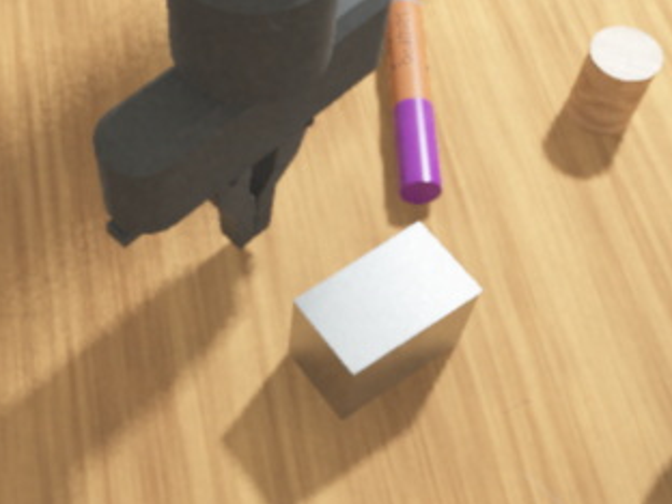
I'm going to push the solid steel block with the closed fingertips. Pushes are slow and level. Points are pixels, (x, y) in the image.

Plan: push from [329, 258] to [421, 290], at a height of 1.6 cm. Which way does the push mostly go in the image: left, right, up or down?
right

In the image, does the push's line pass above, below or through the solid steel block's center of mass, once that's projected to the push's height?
Above it

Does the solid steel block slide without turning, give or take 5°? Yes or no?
No
